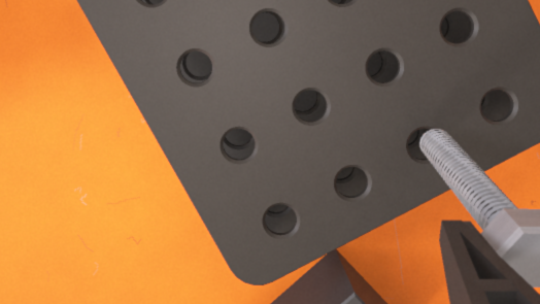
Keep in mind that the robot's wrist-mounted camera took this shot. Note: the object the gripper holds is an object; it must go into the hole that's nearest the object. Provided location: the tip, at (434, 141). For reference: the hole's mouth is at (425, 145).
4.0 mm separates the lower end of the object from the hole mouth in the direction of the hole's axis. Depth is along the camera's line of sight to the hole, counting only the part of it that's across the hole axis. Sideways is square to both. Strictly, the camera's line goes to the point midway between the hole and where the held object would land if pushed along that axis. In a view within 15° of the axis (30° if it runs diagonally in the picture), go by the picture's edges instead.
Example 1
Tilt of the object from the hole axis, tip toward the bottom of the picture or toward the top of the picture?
up
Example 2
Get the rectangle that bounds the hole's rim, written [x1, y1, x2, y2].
[409, 129, 441, 160]
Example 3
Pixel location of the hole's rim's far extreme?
(438, 153)
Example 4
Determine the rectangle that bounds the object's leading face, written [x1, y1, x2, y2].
[419, 128, 449, 155]
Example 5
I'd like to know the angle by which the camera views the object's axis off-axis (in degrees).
34
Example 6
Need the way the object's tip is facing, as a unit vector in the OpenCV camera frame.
[0.01, -0.30, 0.95]
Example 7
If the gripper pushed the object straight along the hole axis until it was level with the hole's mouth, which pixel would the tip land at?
(428, 138)
